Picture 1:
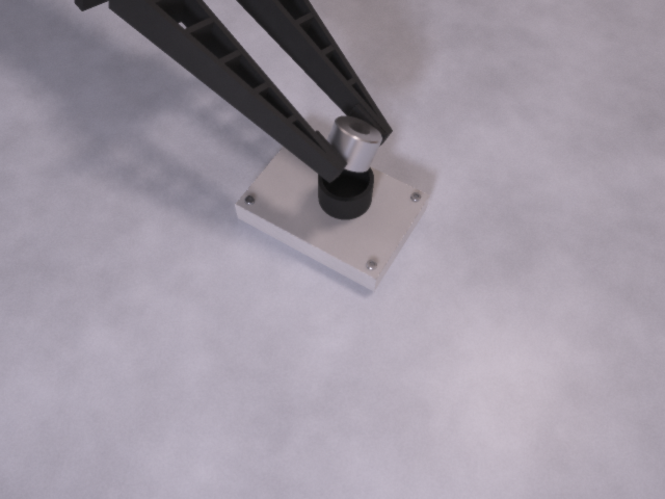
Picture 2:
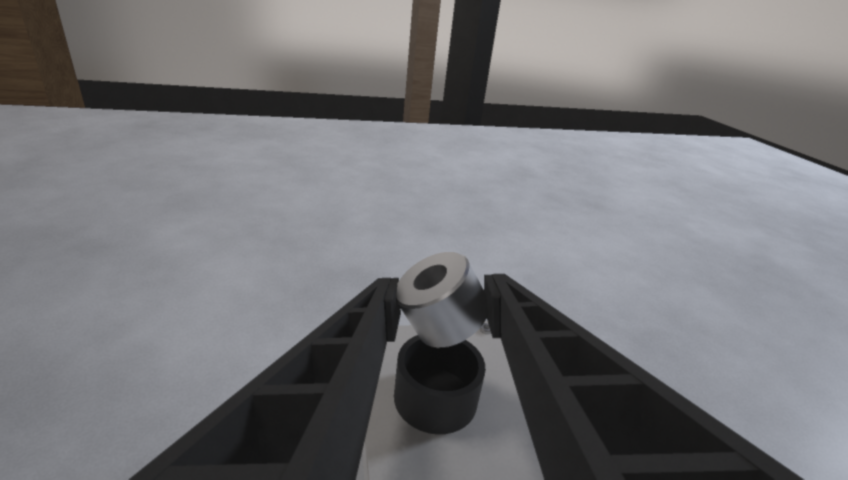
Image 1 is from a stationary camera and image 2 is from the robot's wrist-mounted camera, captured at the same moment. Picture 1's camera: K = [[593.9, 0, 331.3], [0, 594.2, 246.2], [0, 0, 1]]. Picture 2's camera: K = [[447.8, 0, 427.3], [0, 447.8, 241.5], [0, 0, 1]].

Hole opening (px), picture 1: (345, 178)
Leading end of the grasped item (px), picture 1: (346, 157)
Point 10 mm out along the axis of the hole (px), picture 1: (346, 165)
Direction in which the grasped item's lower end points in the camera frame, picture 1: [-0.36, 0.77, 0.54]
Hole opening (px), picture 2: (441, 361)
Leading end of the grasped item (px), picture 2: (453, 316)
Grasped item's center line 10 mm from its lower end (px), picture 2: (438, 291)
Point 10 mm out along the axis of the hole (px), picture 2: (445, 337)
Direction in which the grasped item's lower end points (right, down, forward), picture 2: [0.43, 0.77, 0.46]
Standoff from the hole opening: 17 mm
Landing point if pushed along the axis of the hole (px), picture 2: (445, 360)
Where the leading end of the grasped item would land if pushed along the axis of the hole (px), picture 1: (345, 180)

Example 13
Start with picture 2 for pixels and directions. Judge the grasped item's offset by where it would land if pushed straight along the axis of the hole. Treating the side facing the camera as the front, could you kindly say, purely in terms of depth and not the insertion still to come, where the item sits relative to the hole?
Behind it

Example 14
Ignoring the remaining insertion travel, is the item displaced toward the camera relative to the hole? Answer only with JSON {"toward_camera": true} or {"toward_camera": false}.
{"toward_camera": false}

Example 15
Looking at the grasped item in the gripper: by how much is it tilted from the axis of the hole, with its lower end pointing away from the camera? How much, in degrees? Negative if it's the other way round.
6

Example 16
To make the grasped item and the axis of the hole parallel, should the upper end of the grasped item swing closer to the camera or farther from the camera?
Farther

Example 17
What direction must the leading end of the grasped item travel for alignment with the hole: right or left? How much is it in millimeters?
1 mm left

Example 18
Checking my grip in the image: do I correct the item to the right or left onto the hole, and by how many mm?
Left, 1 mm

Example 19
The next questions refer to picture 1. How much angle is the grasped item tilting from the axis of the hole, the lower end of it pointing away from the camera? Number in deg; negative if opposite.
-26

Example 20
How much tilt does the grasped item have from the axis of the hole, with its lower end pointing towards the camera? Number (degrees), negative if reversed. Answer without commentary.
26

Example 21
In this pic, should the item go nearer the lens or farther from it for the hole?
Farther

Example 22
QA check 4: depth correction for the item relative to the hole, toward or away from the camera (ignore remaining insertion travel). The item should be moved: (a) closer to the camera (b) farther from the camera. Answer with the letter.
b

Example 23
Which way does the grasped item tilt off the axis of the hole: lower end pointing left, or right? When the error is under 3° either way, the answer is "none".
Left

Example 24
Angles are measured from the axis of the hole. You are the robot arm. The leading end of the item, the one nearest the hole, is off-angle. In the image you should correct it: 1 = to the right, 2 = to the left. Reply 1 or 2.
1
